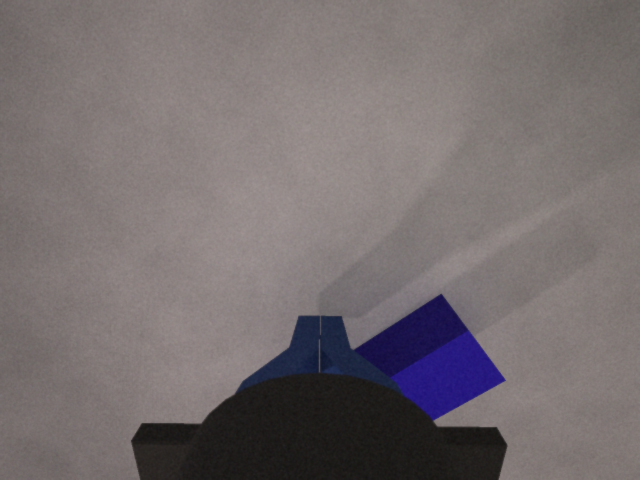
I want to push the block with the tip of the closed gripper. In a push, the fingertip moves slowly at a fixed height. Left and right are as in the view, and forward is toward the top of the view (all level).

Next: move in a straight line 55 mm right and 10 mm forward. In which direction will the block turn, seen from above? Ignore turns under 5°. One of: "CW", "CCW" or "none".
CW
